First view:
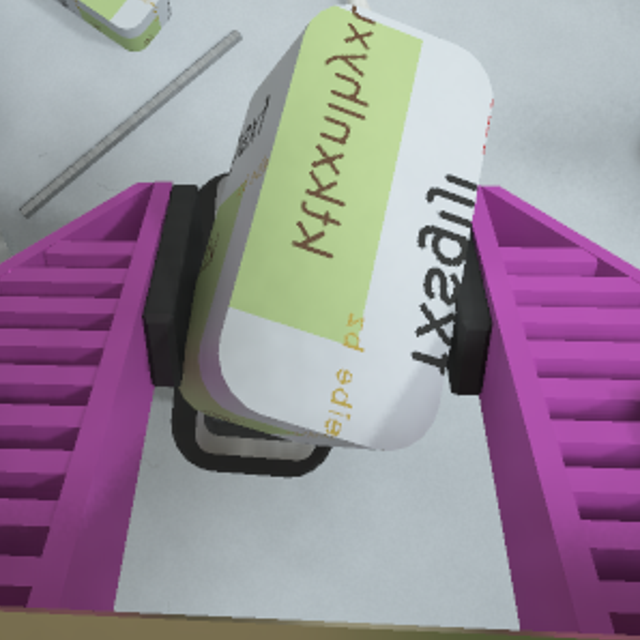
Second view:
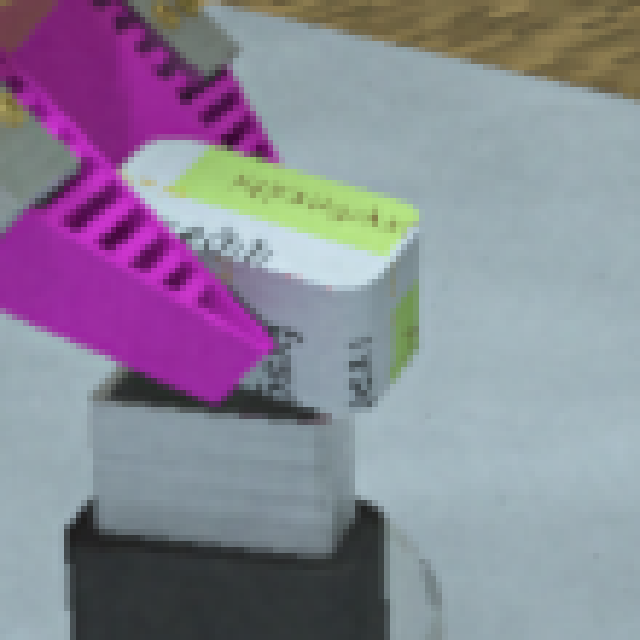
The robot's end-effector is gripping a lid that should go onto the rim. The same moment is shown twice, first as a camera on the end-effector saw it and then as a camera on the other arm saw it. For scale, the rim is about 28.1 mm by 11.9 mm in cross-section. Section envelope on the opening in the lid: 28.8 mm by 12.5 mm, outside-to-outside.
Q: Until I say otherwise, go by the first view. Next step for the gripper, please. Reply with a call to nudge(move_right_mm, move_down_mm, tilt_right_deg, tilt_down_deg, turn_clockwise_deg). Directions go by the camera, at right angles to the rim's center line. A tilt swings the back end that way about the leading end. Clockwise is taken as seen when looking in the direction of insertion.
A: nudge(-3.0, 5.3, -15, 4, -12)
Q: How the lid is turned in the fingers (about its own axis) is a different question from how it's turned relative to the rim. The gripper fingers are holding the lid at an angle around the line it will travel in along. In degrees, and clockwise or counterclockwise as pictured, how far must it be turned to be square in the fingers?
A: 14 degrees, counterclockwise
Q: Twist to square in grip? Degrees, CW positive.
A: -14°
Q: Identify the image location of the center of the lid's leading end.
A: (298, 249)
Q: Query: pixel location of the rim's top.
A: (264, 311)
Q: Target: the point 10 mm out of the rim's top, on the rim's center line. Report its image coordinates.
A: (267, 306)
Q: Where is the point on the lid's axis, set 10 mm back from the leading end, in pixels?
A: (336, 228)
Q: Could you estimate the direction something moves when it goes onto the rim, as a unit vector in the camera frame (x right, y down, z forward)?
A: [-0.01, 0.25, 0.97]
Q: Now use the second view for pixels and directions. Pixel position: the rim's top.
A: (221, 392)
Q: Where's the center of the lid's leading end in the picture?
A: (259, 336)
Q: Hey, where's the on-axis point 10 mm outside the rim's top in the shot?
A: (218, 310)
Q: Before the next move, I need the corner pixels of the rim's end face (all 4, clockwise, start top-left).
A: (121, 361), (356, 383), (327, 426), (83, 402)
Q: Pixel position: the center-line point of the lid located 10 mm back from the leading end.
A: (257, 263)
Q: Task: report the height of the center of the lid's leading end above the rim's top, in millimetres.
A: 8.4
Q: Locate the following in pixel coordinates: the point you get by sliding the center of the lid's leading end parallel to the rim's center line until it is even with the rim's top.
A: (261, 406)
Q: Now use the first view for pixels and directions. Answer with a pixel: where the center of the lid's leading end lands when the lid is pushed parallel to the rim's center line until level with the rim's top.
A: (293, 259)
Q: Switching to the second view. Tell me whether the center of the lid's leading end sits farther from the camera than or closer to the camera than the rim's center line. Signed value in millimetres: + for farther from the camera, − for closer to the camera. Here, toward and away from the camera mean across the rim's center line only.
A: -4.3
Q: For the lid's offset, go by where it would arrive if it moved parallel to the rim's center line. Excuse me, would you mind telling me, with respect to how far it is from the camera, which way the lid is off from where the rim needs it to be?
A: Too near the camera
